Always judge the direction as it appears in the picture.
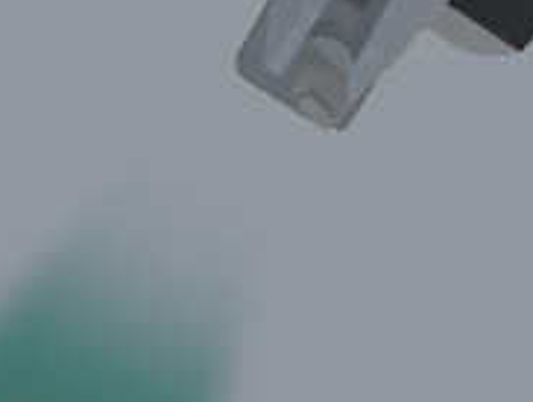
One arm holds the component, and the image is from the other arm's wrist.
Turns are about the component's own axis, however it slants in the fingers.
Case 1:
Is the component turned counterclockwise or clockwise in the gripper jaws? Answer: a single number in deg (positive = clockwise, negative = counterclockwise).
10
